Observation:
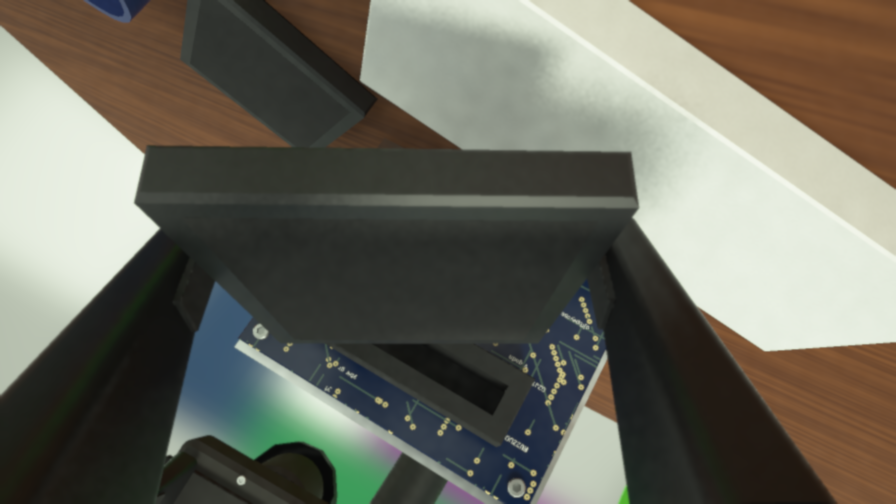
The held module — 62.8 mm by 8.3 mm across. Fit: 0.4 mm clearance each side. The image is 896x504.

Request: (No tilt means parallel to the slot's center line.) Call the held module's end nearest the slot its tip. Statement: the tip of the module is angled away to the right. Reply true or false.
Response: false

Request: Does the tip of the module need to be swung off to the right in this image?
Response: Yes.

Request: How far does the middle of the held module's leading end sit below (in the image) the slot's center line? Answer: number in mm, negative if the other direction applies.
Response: 0

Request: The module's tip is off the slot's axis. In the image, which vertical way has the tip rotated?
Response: Down

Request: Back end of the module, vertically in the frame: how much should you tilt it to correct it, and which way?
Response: 2°, down

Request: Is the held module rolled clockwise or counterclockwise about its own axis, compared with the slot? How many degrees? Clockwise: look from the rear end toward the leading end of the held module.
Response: counterclockwise, 31 degrees

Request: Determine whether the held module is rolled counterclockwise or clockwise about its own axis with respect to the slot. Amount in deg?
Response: counterclockwise, 31 degrees
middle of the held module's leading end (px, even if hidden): [410, 328]
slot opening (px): [400, 341]
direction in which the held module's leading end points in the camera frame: [-0.04, 0.38, 0.93]

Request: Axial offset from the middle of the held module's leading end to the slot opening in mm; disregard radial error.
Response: Can't tell exactly when looking along the axis: roughly 7 to 24 mm. A look from the side would help.
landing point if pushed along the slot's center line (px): [415, 342]
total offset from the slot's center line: 4 mm
